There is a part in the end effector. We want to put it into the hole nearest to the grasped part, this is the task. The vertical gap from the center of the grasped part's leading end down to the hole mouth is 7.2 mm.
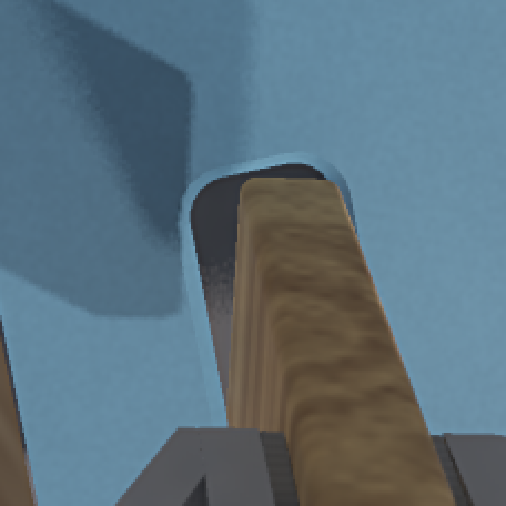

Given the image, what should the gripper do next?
Twist the part 14 deg counterclockwise, as seen from its tail end. Shift the part 4.0 mm to the far side. Then push it straight in.
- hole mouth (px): (283, 318)
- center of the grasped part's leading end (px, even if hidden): (282, 303)
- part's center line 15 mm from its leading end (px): (304, 392)
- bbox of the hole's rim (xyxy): [184, 160, 380, 475]
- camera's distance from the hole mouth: 16.1 cm
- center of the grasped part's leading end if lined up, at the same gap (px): (294, 356)
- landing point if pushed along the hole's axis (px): (272, 266)
